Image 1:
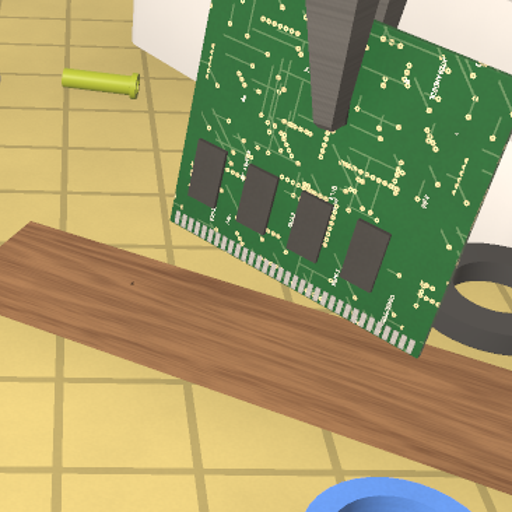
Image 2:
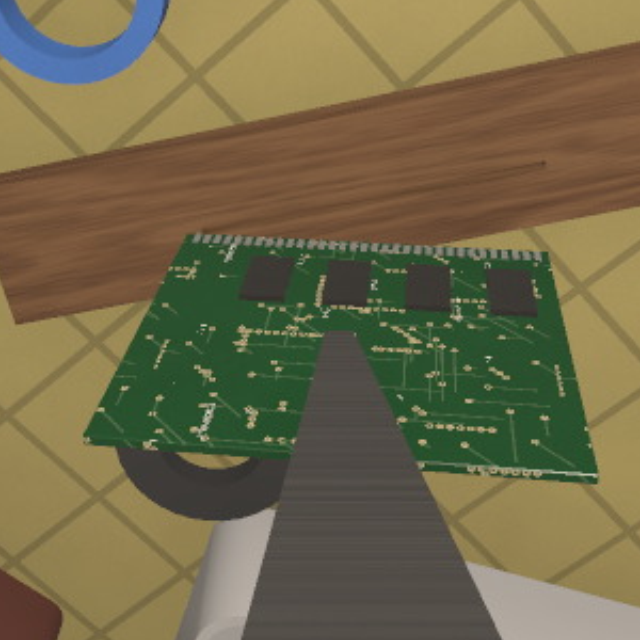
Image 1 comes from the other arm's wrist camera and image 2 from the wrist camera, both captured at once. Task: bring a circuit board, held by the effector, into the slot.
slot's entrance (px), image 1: (263, 324)
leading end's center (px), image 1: (287, 284)
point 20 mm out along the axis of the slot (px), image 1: (274, 251)
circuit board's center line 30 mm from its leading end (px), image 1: (319, 171)
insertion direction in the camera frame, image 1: [-0.05, 0.80, 0.60]
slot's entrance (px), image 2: (370, 199)
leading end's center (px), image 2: (363, 245)
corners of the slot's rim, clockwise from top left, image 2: (206, 227), (539, 162), (540, 171), (208, 236)
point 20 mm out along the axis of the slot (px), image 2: (374, 242)
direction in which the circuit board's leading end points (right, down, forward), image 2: [0.12, -0.35, 0.93]
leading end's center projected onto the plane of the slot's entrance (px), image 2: (362, 225)
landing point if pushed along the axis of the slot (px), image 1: (281, 317)
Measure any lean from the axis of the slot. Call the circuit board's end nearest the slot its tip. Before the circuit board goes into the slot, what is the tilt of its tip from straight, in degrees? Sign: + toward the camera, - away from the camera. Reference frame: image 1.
-1.5°
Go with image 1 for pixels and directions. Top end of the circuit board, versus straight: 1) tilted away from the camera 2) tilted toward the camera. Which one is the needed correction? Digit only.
1
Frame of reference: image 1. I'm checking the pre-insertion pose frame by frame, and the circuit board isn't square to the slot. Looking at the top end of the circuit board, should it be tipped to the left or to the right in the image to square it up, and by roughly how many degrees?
To the left, about 5.2°
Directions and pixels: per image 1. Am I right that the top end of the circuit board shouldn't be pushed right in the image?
Yes
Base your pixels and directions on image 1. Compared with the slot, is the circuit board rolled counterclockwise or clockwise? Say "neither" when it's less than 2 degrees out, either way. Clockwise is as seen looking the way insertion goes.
clockwise
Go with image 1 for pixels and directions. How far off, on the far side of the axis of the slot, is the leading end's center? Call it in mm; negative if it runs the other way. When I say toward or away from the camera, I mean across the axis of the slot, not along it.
4.3
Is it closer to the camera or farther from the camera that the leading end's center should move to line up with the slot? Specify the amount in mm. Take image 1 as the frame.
closer, 4.3 mm
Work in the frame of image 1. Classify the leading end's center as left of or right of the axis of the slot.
right
